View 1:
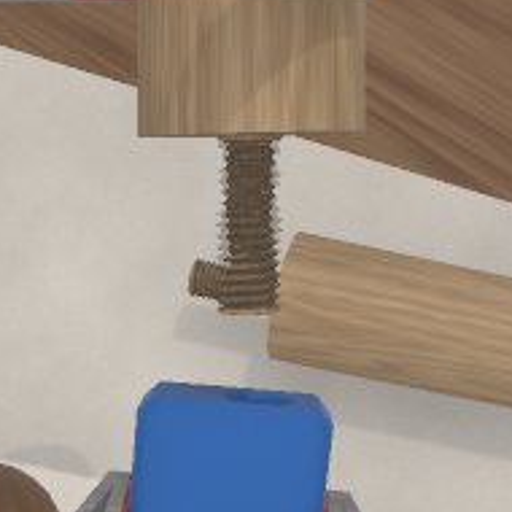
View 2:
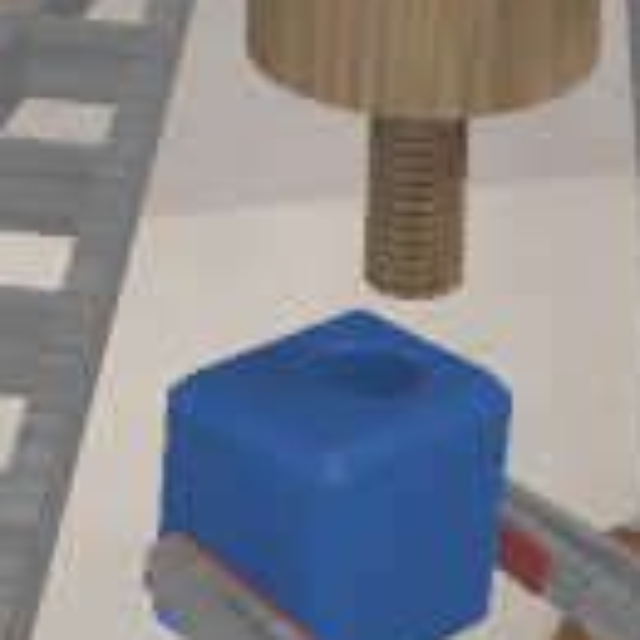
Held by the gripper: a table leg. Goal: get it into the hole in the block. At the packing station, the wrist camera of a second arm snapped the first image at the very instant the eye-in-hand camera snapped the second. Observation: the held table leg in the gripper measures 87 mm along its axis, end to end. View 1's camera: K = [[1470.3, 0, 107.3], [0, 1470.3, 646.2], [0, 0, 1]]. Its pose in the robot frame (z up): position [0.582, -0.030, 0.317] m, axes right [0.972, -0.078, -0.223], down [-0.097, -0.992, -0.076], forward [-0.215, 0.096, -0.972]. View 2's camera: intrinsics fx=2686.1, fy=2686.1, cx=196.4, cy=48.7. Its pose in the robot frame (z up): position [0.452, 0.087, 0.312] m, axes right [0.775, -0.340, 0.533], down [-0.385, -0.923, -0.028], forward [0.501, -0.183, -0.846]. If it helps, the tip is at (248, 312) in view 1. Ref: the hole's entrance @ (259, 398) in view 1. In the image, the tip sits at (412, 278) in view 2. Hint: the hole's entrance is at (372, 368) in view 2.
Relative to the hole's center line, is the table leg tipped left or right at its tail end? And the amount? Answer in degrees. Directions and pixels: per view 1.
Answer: left, 5°
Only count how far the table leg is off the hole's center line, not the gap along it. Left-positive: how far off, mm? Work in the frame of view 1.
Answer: 2.4 mm
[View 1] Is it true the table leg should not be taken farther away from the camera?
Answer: No
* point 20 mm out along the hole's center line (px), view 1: (276, 236)
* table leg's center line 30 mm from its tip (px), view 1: (250, 47)
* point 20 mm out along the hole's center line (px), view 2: (393, 145)
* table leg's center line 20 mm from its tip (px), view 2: (421, 47)
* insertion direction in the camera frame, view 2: [-0.06, 0.93, 0.36]
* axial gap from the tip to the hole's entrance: 11.1 mm
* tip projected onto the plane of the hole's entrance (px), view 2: (400, 402)
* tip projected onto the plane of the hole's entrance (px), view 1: (239, 402)
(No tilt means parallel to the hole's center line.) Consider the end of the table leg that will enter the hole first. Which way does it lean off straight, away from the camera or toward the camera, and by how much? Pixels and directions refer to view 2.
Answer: Away from the camera, 4°
